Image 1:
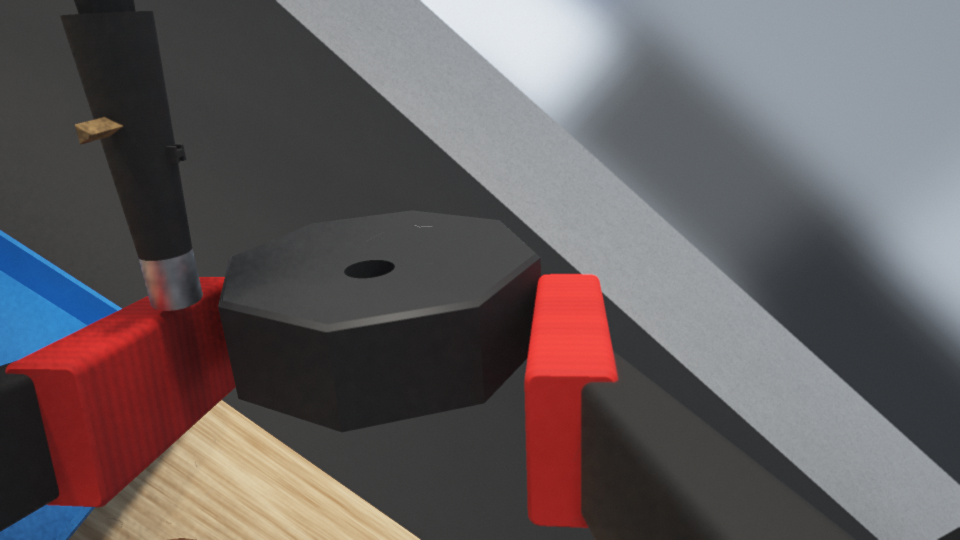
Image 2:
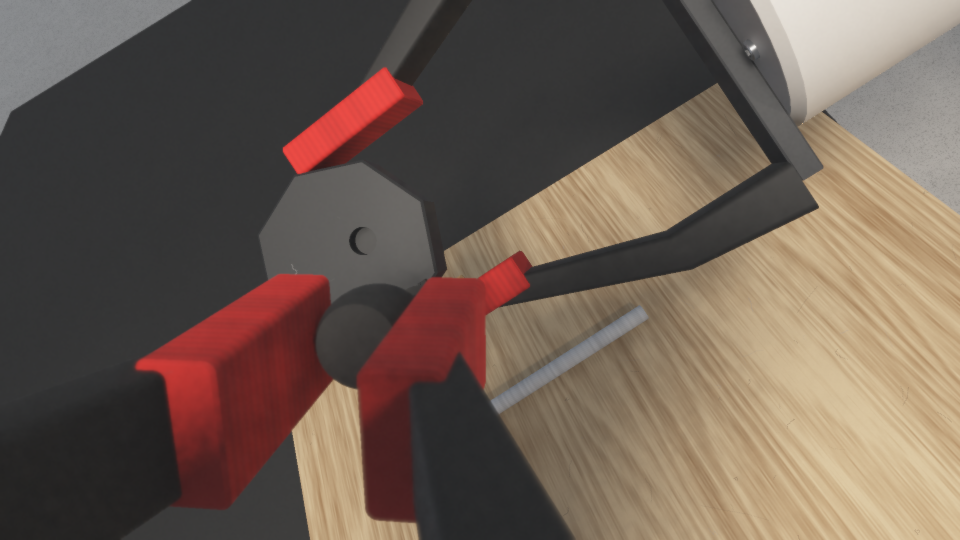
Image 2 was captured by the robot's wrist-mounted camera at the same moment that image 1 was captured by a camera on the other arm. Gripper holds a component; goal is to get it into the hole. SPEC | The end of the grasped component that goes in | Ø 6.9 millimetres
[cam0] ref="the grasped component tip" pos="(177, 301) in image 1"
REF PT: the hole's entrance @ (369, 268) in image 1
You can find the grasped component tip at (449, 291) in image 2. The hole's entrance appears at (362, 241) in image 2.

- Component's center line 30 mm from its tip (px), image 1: (125, 84)
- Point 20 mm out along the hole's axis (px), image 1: (353, 140)
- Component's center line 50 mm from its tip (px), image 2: (406, 316)
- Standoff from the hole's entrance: 0 mm
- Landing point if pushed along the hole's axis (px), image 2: (449, 291)
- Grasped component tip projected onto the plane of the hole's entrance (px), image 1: (177, 302)

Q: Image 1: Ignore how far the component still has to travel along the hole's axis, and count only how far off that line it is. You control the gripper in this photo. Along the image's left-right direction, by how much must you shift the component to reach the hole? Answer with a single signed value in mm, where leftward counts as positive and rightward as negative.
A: -28 mm

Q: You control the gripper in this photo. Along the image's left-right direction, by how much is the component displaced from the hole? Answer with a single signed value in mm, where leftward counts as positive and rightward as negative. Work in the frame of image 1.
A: +28 mm
